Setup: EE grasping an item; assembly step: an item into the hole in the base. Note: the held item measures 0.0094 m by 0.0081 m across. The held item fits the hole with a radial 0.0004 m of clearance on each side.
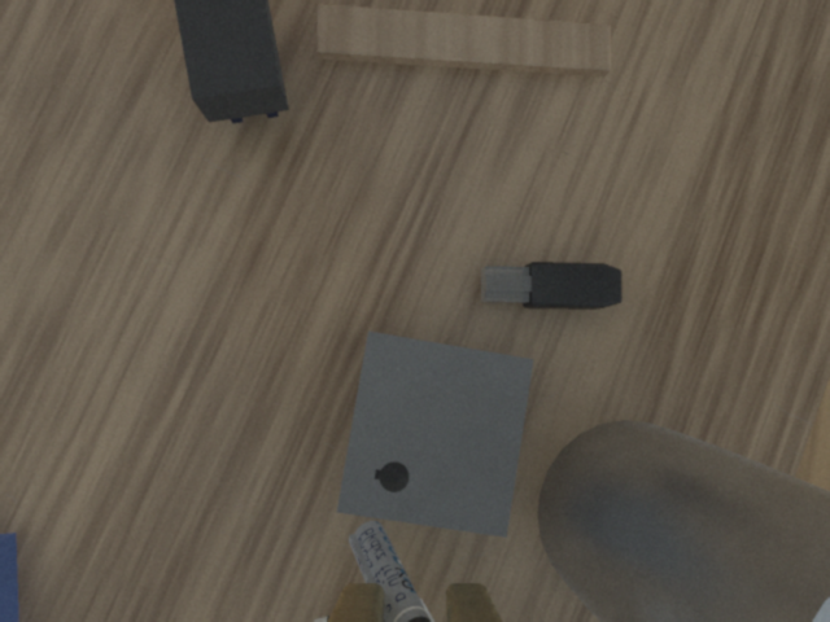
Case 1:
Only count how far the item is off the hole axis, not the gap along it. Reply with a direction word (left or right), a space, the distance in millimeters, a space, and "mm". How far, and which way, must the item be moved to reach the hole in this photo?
right 7.5 mm

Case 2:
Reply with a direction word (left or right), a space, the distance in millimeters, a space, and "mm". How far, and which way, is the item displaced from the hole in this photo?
left 7.5 mm

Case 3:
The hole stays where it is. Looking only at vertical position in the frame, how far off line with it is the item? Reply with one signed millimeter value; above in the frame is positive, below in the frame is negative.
-10.4 mm

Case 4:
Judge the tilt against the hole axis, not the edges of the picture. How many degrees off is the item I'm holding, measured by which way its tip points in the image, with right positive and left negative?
-17°

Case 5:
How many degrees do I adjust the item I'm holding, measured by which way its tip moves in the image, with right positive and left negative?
17°

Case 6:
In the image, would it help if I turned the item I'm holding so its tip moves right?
Yes

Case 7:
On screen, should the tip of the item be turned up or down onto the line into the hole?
down

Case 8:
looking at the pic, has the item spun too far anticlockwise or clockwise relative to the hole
anticlockwise
